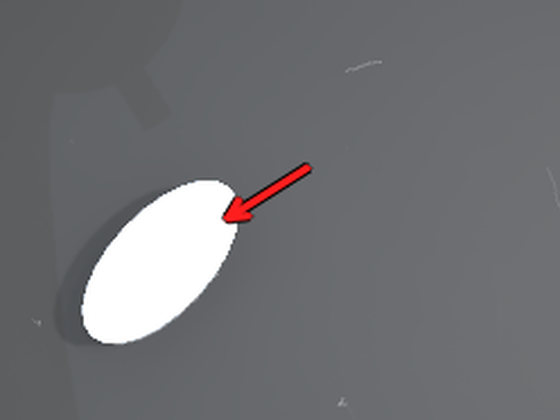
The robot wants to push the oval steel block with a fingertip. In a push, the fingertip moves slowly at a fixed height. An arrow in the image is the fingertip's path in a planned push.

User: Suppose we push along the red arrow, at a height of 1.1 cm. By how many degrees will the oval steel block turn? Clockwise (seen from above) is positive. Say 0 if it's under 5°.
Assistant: 0
